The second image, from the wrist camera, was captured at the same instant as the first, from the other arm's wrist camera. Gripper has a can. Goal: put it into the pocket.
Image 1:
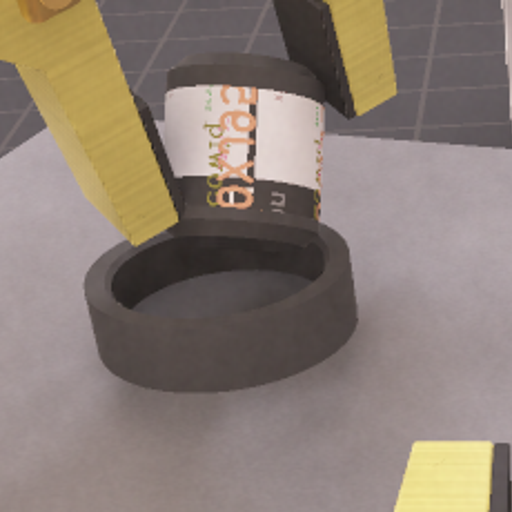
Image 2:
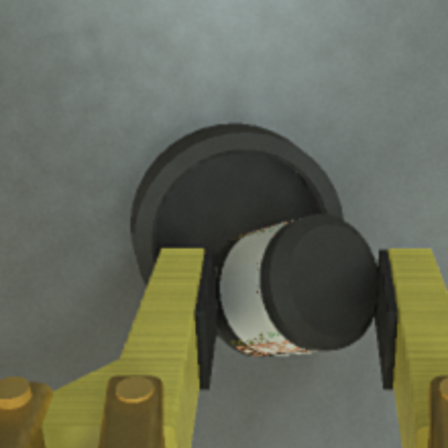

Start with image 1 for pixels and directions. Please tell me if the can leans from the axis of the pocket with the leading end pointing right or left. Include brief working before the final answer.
Leading end at (239, 244)
20 mm back along its center line: (245, 98)
If it were straight, that would be at (215, 104)
The difference has a component of 32.0 px right
At about 7.5 px/mm, that's 32.0 / 7.5 = 4.3 mm
Its back end leans asin(4.3 / 20) = 12° that way, so its leading end points left
Answer: left

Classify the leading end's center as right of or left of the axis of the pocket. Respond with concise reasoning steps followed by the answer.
Leading end at (239, 244), pocket at (217, 266)
Gap along the axis ≈ 6.4 mm
Pushed straight in, it lands at (247, 285)
Its miss has a component of 25.5 px right
Scale that way ≈ 7.13 px/mm
Offset = 25.5 / 7.13 = 3.6 mm
Answer: right

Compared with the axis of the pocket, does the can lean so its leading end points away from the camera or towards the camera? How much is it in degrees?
30° towards

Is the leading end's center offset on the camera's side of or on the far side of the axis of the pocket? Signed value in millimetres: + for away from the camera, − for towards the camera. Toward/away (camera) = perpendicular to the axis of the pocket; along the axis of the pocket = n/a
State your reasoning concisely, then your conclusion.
Image 1: leading end at (239, 244), pocket at (217, 266)
Image 2: leading end at (251, 296), pocket at (242, 239)
Let g be the gap along the axis, d the offset away from image 1's camera, and s the offset to the right in image 1
s ≈ 3.6 mm
In image 1 it looks 2.5 mm out along the axis: 0.91 g + 0.41 d = 2.5
In image 2 it looks -4.3 mm across the axis (right is positive): 0.81 d + 0.59 s = -4.3
Solving: g = 6.3 mm, d = -7.9 mm
Answer: -7.9
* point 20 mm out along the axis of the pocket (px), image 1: (193, 133)
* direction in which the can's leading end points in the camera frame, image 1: [-0.05, 1.00, 0.05]
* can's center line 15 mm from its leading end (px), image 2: (300, 287)
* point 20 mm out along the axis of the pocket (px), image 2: (265, 273)
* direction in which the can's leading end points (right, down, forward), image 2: [-0.57, 0.10, 0.81]
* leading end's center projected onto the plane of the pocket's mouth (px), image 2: (244, 284)
